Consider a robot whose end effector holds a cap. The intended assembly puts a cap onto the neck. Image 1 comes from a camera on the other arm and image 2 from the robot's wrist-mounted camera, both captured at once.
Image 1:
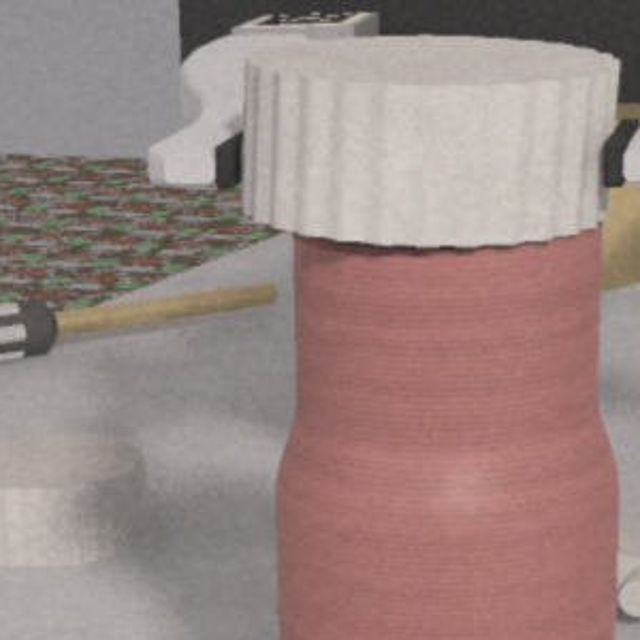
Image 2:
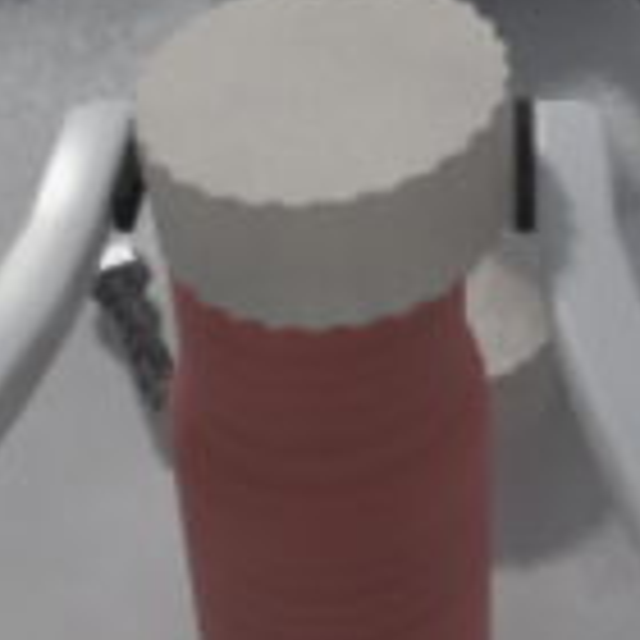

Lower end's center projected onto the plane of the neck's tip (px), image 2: (338, 205)
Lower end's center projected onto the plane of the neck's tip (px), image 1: (421, 219)

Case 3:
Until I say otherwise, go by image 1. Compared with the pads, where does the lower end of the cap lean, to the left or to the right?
Left
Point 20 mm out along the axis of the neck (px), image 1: (446, 13)
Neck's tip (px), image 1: (445, 220)

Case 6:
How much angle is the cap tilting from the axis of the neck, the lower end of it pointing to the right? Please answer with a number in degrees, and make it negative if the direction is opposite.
-3
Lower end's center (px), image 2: (338, 195)
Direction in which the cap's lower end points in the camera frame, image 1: [0.02, 0.93, 0.36]

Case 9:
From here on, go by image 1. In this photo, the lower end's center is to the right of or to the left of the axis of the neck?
Left

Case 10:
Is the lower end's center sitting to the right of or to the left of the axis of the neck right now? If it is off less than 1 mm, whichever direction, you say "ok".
Left
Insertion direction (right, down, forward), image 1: [0.07, 0.94, 0.33]
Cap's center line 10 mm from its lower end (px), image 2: (326, 115)
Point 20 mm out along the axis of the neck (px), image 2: (301, 40)

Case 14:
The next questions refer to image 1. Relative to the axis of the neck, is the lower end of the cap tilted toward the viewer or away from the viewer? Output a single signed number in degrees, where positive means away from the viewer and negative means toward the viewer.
1
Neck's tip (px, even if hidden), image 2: (314, 203)
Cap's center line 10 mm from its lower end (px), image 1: (427, 106)
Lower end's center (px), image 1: (421, 207)

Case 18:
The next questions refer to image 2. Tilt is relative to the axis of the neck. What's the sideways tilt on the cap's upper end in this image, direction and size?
Left, 3°

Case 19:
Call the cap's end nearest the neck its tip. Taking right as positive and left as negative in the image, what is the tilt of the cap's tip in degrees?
3°
